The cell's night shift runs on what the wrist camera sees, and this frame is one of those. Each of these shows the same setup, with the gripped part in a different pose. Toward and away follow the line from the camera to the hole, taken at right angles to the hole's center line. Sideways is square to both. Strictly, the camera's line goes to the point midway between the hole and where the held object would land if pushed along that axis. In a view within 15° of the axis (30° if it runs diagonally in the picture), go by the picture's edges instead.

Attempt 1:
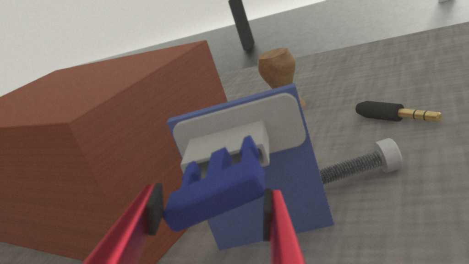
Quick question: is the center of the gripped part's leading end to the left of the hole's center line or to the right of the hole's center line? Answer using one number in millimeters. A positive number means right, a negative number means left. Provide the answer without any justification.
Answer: -1.7
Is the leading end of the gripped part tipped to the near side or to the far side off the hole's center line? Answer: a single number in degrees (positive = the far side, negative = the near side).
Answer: 0.0
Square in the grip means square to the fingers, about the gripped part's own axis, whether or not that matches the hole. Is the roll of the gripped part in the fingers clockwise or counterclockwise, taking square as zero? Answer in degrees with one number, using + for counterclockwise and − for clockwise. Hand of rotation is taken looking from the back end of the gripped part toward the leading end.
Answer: 29.0
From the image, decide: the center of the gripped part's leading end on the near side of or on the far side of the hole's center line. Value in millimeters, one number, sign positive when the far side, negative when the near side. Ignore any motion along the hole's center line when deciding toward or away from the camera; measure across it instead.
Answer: -6.3
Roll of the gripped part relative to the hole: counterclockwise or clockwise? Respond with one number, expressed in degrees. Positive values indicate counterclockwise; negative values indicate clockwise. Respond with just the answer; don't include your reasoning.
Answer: 10.4
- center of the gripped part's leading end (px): [222, 155]
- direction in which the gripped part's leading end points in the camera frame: [0.06, -0.41, 0.91]

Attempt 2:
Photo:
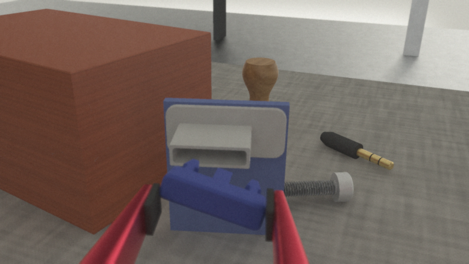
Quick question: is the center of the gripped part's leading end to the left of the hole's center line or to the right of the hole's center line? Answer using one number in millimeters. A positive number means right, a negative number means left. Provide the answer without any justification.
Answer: 7.8
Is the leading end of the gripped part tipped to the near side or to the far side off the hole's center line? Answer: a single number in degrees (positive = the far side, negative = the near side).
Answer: 15.8
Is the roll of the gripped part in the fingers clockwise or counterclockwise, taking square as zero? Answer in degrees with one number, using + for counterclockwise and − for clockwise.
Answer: -16.8
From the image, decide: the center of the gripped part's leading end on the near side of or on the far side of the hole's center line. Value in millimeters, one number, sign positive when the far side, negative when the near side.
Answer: -2.1
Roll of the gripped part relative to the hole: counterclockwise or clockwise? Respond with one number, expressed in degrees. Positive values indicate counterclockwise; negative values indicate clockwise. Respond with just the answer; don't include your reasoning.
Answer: -16.6
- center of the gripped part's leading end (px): [223, 176]
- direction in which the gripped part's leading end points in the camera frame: [0.08, -0.13, 0.99]

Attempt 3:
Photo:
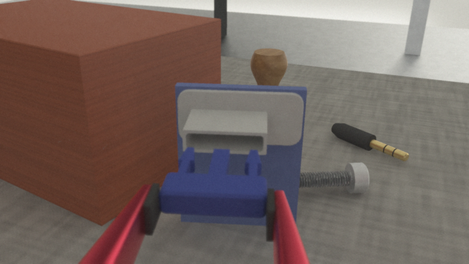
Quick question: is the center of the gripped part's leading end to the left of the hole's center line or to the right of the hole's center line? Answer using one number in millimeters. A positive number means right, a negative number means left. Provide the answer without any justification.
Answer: 0.0
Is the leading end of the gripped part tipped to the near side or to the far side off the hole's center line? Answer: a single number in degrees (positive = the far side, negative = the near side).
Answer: 0.0
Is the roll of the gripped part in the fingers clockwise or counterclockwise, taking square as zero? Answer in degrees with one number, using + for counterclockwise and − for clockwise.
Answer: 0.0
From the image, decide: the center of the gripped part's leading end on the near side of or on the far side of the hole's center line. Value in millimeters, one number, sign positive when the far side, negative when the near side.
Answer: 0.0
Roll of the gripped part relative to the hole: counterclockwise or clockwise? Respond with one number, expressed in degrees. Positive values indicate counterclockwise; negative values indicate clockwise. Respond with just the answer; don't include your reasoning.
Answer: 0.0
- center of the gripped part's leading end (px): [222, 155]
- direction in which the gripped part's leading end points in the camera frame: [0.06, -0.41, 0.91]

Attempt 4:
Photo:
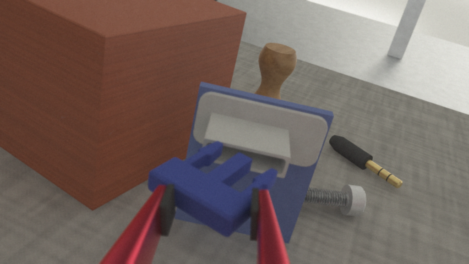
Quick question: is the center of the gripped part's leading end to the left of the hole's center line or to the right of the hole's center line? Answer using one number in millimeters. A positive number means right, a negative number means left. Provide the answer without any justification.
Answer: 0.2
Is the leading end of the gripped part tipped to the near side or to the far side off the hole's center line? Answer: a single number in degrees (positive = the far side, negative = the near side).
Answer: 1.4
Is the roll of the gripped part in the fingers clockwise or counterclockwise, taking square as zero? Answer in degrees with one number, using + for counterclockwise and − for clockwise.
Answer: -10.6
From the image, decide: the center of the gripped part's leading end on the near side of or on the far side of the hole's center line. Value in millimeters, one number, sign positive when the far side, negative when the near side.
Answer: -3.1
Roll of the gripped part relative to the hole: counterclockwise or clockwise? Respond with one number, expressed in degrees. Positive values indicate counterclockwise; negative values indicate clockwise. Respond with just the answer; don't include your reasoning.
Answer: 1.9
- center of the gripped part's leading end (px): [245, 161]
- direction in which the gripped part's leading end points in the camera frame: [0.55, -0.33, 0.77]

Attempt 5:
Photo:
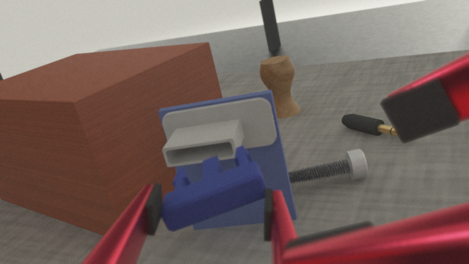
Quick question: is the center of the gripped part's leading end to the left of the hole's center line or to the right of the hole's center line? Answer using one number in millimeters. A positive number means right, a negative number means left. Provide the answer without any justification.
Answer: 7.6
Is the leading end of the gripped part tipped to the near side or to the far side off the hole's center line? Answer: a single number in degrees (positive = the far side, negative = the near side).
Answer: 10.9
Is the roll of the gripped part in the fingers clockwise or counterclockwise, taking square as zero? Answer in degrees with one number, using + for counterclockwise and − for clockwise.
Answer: 21.9
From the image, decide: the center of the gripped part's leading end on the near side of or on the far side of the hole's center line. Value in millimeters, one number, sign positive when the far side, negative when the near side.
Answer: -15.9
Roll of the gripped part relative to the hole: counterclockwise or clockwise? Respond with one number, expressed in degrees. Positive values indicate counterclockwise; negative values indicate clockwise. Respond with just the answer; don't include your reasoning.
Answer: 8.2
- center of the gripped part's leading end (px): [212, 164]
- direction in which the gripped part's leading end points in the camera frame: [-0.06, -0.29, 0.95]
